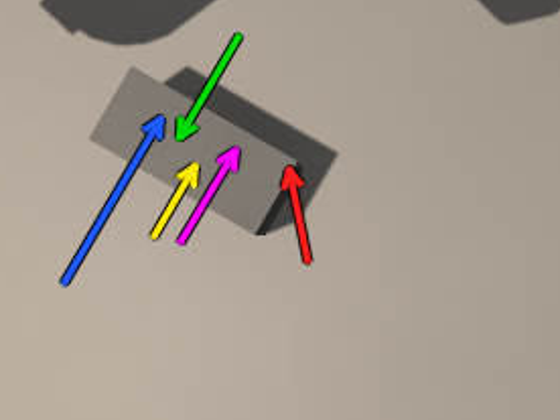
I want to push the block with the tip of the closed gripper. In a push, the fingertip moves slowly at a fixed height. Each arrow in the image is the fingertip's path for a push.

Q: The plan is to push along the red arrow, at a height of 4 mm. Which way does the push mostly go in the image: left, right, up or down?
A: up

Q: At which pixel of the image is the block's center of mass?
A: (202, 155)

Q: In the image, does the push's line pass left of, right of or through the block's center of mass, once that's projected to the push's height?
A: Right of it

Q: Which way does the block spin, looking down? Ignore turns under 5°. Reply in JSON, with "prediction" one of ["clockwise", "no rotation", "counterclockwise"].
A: {"prediction": "counterclockwise"}
